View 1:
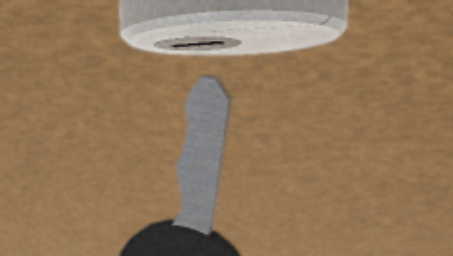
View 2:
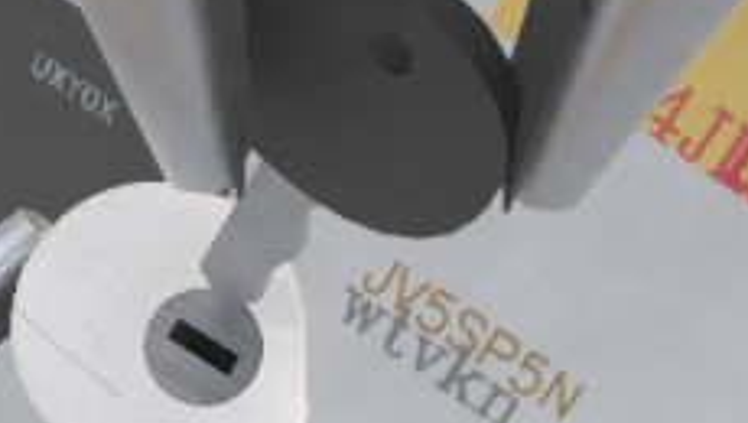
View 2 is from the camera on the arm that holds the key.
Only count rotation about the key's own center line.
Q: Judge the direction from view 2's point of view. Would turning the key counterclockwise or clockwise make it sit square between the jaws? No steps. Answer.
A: Counterclockwise
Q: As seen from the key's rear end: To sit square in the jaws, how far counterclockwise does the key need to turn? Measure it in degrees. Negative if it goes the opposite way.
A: 27
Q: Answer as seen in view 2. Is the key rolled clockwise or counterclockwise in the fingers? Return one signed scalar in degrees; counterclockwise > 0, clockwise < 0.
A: -27
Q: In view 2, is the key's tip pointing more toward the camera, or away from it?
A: Away
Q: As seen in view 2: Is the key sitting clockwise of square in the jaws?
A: Yes
